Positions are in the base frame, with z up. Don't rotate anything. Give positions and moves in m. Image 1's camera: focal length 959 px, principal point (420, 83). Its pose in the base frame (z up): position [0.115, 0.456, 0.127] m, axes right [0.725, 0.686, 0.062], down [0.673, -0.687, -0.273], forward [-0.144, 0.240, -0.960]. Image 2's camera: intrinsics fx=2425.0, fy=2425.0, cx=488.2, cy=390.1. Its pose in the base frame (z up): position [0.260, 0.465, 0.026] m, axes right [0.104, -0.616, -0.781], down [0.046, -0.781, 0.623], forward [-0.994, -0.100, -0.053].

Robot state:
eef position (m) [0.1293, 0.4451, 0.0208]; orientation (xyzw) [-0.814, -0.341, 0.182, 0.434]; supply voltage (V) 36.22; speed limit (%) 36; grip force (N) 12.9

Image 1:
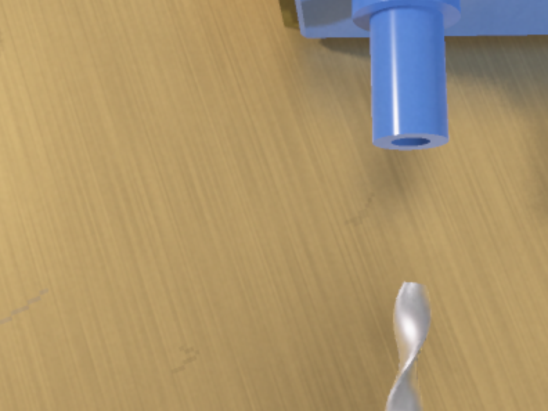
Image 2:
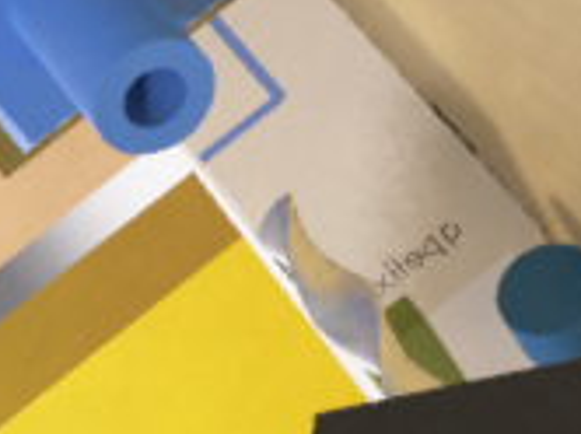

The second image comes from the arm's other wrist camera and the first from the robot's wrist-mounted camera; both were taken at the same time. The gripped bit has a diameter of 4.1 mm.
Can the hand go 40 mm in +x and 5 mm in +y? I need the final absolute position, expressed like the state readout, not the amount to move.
[0.1693, 0.4501, 0.0208]
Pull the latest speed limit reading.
36%
